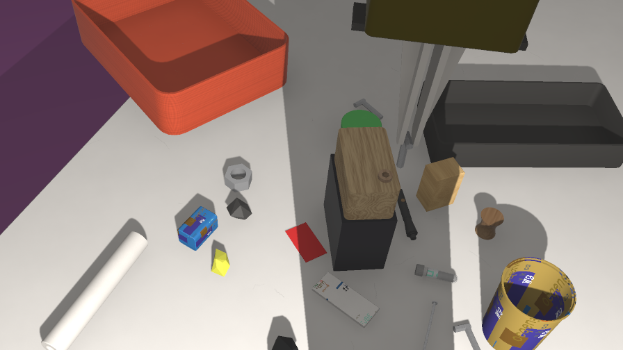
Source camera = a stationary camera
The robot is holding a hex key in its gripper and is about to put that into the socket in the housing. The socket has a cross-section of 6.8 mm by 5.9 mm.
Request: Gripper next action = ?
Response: Move the hex key 10 mm to the left and 3 mm toward the viewer. Then slide it straight in.
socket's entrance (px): x=385, y=174
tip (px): x=399, y=166
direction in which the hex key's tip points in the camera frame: [-0.05, 0.67, 0.74]
